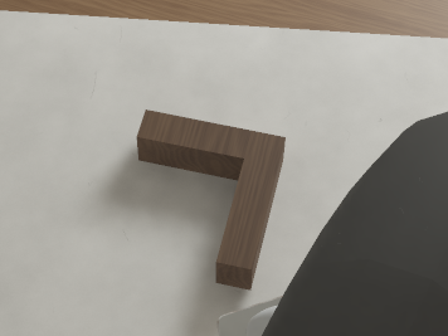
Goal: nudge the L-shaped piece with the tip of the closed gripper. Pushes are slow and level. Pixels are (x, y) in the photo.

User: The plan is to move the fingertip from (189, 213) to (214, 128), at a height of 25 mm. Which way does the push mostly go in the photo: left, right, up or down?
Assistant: up

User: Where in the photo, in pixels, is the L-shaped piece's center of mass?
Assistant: (227, 182)

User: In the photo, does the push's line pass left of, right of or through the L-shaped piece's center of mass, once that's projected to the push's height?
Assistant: Left of it

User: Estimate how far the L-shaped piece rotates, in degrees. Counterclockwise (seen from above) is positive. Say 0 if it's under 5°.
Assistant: -15
